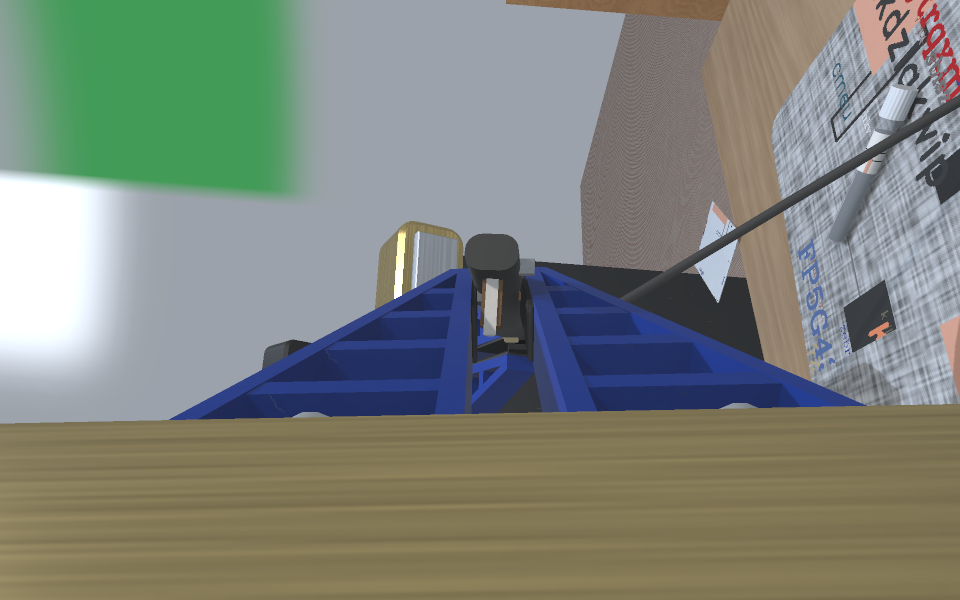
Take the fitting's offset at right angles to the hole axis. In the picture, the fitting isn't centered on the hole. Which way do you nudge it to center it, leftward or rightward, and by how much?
Rightward, 3.8 mm
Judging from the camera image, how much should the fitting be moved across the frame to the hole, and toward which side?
3.8 mm toward the right
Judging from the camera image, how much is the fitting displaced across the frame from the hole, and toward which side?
3.8 mm toward the left
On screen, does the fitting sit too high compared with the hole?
No
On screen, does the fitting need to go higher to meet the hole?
Yes
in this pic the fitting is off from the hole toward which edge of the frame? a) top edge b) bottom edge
b
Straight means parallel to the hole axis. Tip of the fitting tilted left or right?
Right
